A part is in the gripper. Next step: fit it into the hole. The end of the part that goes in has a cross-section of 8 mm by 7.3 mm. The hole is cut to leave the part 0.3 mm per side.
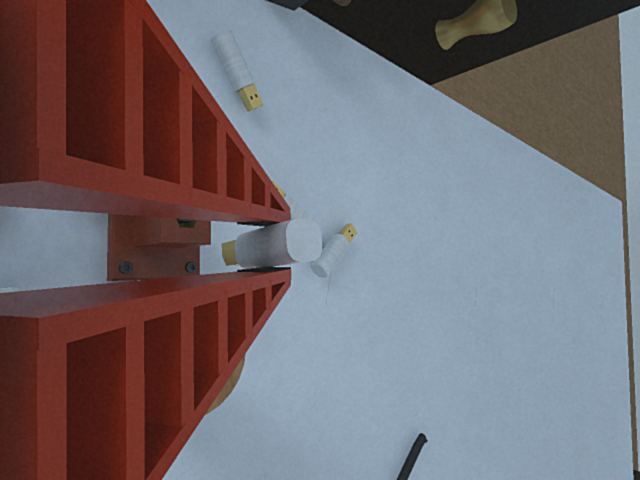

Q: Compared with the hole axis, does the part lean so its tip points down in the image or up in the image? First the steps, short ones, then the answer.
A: Tip at (233, 254)
30 mm back along its center line: (282, 244)
If it were straight, that would be at (289, 250)
The difference has a component of 7.3 px up in the image
At about 3.63 px/mm, that's 7.3 / 3.63 = 2.0 mm
Its back end leans asin(2.0 / 30) = 4° that way, so its tip points down in the image
So: Down
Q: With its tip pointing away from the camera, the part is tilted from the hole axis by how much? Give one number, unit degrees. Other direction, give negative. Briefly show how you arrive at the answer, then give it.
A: If it were straight, the part would be seen about 31° from end-on
It's seen about 27° from end-on
Its back end leans 31 - 27 = 4° towards the camera, so its tip points away from the camera
So: 4
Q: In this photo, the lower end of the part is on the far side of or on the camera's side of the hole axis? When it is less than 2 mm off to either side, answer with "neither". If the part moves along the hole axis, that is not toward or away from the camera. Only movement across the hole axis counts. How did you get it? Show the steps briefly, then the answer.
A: Tip at (233, 254), hole at (186, 218)
Gap along the axis ≈ 40.8 mm
Pushed straight in, it lands at (179, 258)
Its miss has a component of 13.4 px towards the camera
Scale that way ≈ 2.37 px/mm
Offset = 13.4 / 2.37 = 5.7 mm
So: Camera's side
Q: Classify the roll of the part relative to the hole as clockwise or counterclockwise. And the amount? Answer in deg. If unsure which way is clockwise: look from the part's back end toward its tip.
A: Counterclockwise, 2°
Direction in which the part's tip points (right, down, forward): [-0.61, 0.12, 0.78]
